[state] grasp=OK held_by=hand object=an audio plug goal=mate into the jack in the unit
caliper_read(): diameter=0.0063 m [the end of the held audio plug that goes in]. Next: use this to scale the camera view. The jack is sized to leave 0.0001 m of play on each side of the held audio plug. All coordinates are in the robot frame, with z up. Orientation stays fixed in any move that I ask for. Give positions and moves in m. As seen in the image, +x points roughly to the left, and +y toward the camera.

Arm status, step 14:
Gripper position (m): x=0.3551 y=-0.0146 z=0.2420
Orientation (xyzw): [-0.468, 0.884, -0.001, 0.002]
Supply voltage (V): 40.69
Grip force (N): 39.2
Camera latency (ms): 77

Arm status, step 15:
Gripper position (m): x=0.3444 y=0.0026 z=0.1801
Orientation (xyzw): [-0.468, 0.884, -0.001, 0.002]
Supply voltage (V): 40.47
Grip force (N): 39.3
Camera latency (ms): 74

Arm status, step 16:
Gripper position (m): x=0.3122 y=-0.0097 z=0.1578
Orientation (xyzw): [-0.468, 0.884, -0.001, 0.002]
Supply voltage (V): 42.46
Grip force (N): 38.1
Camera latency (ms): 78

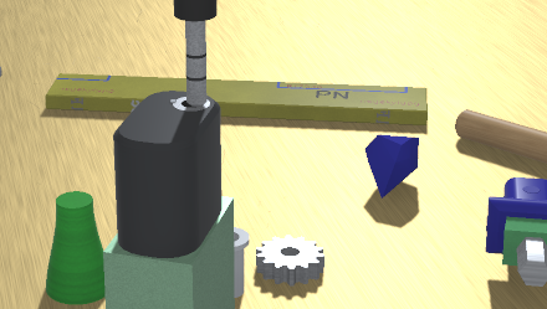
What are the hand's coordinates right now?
x=0.3122 y=-0.0097 z=0.1578

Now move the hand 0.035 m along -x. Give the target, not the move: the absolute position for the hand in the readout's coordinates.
x=0.2772 y=-0.0097 z=0.1578

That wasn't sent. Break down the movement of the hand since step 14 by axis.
x=-0.0429 y=0.0049 z=-0.0842
